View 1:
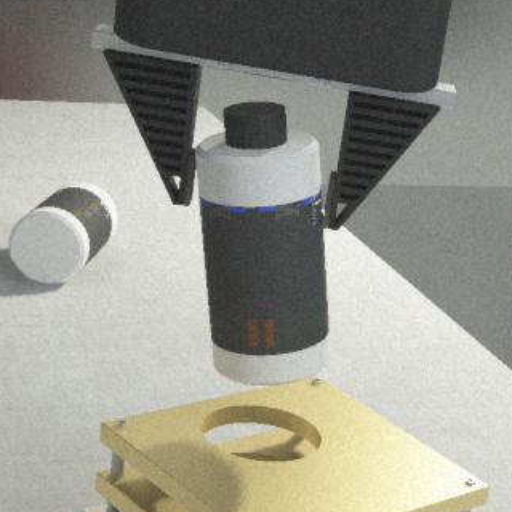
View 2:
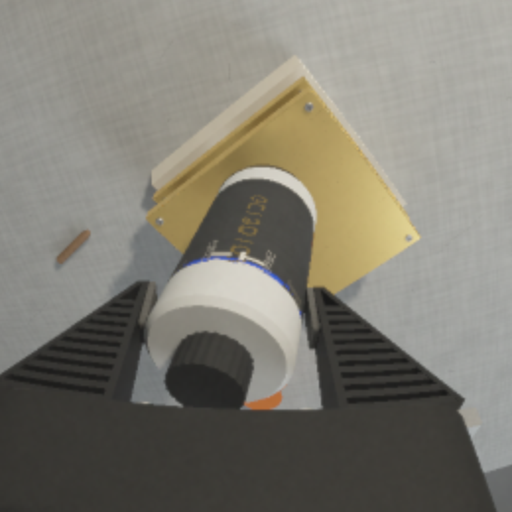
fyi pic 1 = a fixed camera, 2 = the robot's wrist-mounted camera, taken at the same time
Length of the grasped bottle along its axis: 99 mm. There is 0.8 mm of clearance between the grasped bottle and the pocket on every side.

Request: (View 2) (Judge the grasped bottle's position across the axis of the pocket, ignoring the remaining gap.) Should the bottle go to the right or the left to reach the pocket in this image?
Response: The left
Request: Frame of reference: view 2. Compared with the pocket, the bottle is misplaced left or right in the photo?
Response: Right
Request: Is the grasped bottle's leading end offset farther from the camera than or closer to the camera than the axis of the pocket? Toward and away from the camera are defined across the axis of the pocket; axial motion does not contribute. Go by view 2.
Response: Closer
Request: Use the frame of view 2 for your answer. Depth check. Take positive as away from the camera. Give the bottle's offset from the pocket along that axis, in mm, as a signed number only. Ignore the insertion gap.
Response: -10.9
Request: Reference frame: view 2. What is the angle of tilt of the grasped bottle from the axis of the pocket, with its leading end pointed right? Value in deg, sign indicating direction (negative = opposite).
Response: +11
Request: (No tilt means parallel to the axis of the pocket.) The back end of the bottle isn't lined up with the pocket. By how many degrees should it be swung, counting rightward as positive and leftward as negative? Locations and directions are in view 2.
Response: +11°
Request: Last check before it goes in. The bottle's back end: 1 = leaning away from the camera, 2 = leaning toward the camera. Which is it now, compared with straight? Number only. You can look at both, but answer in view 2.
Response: 2
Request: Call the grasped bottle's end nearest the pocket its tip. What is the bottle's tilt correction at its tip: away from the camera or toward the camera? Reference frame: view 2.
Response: The tip needs 2° toward the camera.
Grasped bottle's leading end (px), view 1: (272, 364)
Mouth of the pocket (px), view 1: (261, 432)
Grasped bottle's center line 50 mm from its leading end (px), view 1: (263, 240)
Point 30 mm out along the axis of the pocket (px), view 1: (271, 361)
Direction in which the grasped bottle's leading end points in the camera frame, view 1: [0.01, 0.92, 0.40]
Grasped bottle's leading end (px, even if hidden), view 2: (265, 212)
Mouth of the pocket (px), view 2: (261, 206)
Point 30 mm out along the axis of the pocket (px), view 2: (264, 240)
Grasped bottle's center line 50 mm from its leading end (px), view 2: (242, 281)
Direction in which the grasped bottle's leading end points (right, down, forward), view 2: [0.21, -0.41, 0.89]
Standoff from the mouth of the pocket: 24.0 mm
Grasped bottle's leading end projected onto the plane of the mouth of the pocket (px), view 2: (263, 187)
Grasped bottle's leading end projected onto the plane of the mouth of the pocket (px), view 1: (264, 420)
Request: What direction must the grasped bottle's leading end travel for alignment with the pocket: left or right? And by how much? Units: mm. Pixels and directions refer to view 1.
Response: Left, 0.4 mm
